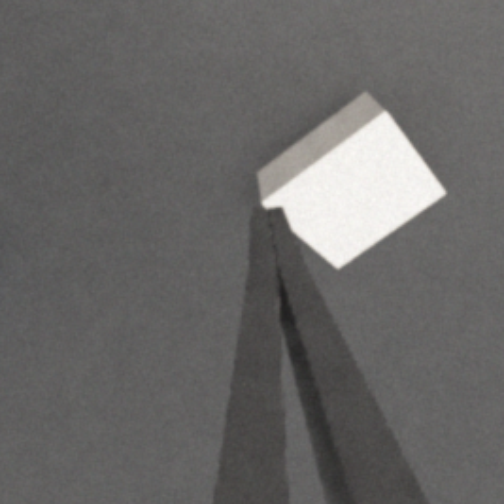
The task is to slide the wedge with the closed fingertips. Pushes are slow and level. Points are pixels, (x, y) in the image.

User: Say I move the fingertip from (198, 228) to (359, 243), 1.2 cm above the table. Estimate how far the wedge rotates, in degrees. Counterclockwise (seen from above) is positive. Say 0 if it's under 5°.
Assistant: 32
